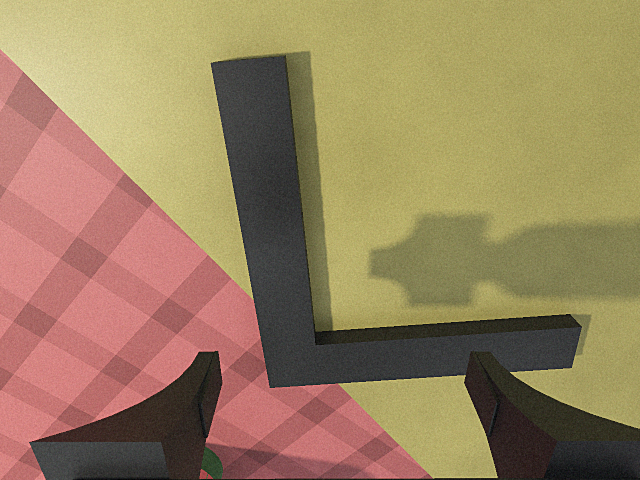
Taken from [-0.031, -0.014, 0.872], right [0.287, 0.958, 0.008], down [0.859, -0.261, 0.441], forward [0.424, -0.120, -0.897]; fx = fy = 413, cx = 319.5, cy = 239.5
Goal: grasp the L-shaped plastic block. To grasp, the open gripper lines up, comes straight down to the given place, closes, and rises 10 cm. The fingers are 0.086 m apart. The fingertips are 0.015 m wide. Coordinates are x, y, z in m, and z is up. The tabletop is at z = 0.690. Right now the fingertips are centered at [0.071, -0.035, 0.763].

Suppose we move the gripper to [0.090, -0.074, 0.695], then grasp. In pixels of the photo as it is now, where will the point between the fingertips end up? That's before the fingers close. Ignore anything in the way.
[274, 319]

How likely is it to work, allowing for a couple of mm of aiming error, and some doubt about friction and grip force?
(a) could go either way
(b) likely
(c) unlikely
a

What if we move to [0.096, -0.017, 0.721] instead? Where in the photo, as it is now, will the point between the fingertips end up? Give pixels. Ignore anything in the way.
[391, 334]

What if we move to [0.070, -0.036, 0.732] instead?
[336, 314]

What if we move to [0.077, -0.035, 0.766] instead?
[349, 385]
